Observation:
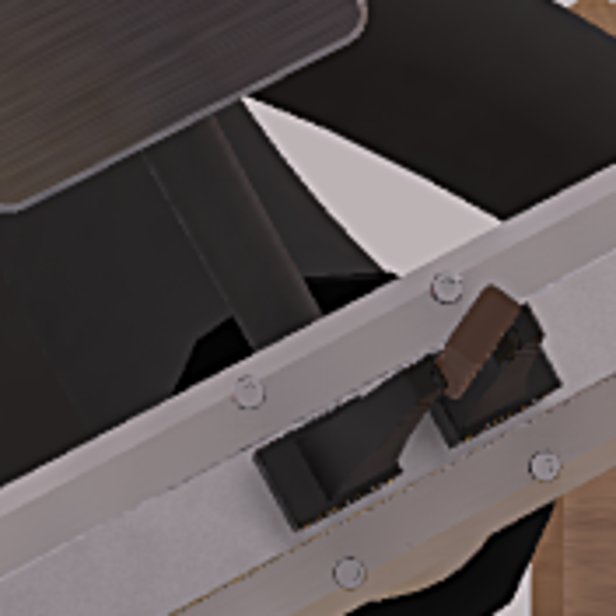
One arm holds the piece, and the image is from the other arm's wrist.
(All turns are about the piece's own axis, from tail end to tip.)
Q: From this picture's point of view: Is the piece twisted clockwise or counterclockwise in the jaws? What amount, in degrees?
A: counterclockwise, 26°

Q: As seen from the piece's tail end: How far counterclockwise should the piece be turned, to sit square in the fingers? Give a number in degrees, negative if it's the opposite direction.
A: +26

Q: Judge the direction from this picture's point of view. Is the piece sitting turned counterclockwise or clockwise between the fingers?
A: counterclockwise

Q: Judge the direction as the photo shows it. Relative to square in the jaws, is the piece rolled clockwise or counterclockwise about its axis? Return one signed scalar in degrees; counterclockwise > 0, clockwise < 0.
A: +26
